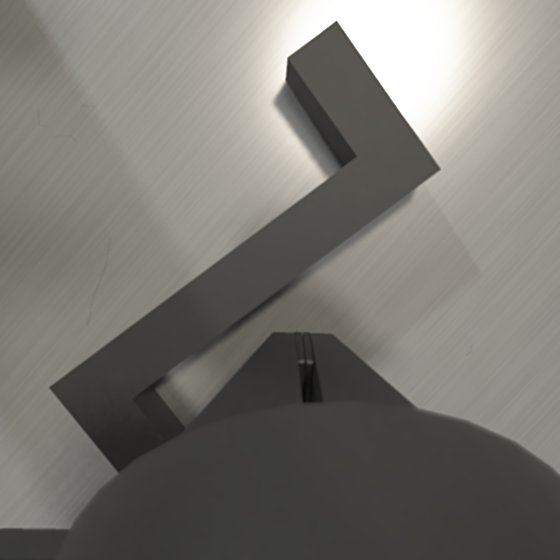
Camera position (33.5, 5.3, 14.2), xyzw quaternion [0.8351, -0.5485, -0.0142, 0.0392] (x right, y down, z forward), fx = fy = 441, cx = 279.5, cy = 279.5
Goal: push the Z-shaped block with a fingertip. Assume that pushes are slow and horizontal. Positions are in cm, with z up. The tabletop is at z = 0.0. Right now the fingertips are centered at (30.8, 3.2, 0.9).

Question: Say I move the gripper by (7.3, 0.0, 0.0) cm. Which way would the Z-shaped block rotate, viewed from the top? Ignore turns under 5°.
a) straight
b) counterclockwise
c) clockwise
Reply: b

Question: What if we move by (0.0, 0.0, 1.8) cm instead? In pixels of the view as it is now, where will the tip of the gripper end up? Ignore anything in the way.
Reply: (305, 369)

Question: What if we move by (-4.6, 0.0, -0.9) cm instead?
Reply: (243, 471)
